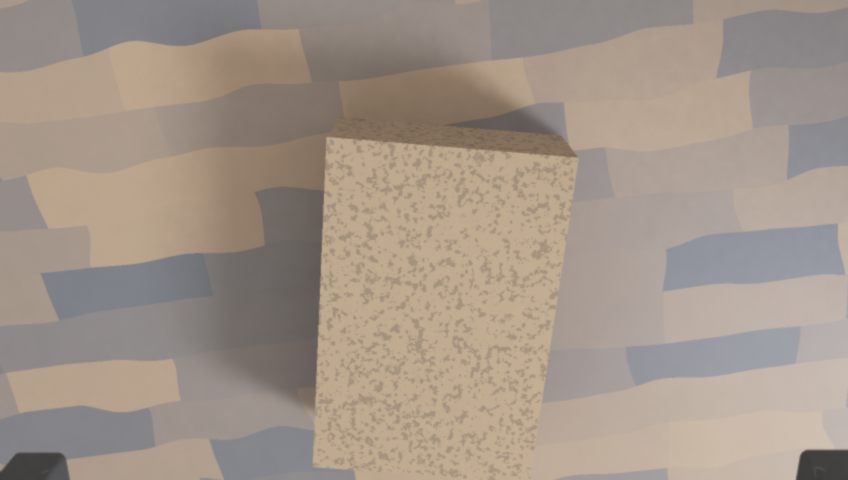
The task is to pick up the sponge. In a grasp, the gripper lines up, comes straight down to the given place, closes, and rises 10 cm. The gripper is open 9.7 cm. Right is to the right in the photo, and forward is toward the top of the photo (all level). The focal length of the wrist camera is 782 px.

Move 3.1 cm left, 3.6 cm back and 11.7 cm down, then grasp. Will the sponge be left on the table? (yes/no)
yes

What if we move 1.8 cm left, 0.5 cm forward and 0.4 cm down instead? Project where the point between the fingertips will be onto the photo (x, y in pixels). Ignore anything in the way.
(297, 420)

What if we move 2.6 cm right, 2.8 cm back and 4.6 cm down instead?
(557, 450)

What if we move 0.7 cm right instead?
(485, 471)

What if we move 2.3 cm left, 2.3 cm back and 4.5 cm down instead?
(313, 431)

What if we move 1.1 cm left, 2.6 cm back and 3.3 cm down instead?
(369, 477)

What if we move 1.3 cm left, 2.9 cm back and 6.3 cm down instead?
(373, 410)
